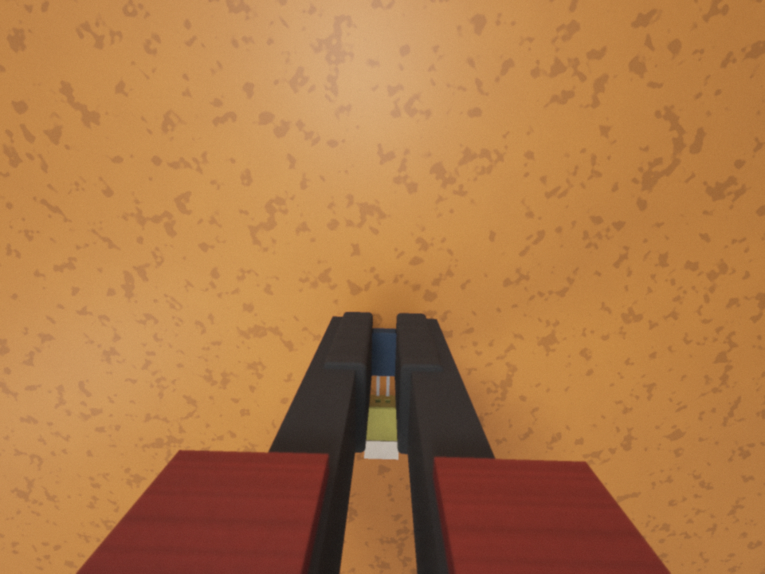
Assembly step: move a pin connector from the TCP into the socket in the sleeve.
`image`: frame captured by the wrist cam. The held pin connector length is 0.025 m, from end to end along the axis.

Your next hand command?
It's lined up and straight, so guide it straight in.
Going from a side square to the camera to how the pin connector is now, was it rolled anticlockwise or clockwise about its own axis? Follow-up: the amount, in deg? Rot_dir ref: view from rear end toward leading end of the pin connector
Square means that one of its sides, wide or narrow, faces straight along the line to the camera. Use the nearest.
Unclear from this view: probably between 7° clockwise and 24° anticlockwise. I'd look again from closer, or from another side.
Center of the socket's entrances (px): (382, 400)
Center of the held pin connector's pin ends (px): (382, 395)
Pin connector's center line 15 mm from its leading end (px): (383, 357)
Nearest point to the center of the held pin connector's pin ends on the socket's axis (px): (382, 395)
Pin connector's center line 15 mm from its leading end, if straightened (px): (383, 357)
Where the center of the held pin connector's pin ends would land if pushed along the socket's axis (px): (382, 400)
